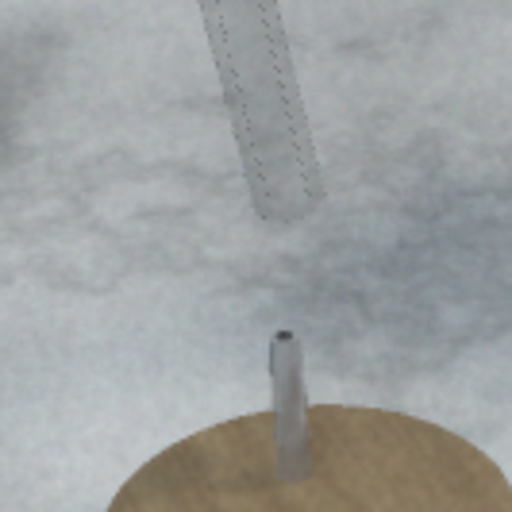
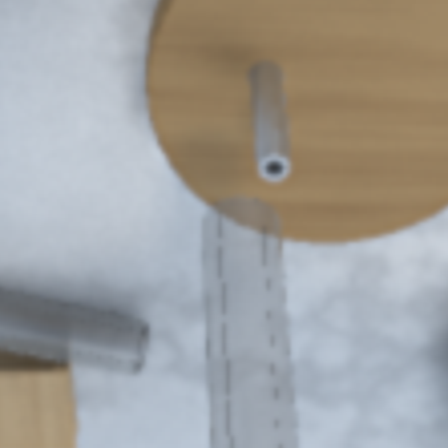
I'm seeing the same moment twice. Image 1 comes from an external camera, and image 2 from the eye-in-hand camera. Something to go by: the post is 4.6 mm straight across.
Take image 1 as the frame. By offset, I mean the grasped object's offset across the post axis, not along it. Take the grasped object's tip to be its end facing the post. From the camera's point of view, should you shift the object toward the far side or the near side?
The near side
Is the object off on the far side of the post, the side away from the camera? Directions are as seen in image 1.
Yes
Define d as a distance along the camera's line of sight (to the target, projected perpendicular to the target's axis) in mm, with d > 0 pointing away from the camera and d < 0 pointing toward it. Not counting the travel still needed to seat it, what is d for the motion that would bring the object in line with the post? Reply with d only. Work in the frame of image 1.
-5.7
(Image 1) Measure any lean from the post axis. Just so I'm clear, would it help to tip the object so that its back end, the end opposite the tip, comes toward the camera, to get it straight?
No
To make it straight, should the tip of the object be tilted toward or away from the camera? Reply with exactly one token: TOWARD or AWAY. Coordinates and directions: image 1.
TOWARD
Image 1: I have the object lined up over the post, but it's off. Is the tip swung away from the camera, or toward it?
Away from the camera.
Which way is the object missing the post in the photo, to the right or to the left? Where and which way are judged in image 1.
It's missing it to the right.
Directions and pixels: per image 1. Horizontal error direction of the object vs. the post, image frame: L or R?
R
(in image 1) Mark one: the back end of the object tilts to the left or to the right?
left
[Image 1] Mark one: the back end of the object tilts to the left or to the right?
left
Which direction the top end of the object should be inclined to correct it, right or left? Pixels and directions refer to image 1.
It should be inclined to the right.
